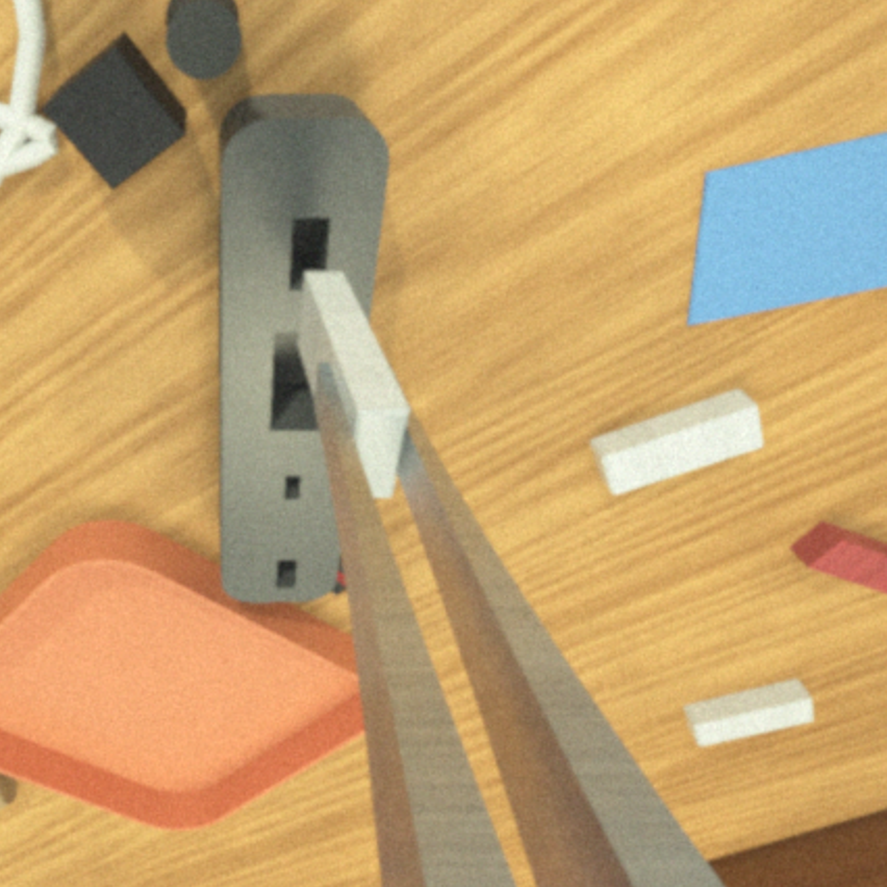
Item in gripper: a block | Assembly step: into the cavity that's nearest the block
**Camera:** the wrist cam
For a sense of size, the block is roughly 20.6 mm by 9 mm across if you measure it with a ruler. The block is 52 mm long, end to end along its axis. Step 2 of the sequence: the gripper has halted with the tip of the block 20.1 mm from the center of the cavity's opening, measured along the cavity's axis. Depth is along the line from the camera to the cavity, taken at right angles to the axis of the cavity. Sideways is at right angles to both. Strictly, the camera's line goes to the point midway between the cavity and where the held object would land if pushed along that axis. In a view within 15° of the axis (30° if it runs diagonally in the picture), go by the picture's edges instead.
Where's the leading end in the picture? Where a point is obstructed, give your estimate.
(318, 307)

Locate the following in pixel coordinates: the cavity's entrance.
(309, 255)

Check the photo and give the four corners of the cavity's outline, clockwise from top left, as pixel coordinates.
(292, 218), (330, 217), (324, 290), (288, 290)

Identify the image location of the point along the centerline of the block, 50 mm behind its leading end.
(374, 452)

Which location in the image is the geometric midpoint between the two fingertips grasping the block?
(349, 379)

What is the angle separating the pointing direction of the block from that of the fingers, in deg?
2.6 degrees

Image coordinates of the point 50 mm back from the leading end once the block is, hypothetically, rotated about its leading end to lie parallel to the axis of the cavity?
(364, 453)

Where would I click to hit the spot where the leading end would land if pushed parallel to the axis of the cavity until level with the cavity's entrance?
(306, 269)

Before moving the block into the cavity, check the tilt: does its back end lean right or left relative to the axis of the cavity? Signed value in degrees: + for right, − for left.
+2.1

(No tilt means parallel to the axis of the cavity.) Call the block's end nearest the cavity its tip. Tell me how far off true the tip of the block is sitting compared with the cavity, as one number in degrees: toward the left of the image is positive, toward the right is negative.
2.1°

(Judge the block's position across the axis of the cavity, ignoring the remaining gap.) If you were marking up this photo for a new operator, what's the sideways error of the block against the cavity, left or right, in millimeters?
Left, 1.7 mm

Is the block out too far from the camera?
Yes

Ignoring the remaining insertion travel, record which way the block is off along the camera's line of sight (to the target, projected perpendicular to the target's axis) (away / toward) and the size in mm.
Away, 3.9 mm

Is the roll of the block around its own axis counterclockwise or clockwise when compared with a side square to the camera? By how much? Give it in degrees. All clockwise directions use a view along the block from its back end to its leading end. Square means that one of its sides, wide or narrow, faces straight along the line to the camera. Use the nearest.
clockwise, 23.1 degrees

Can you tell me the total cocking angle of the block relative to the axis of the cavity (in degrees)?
2.1 degrees
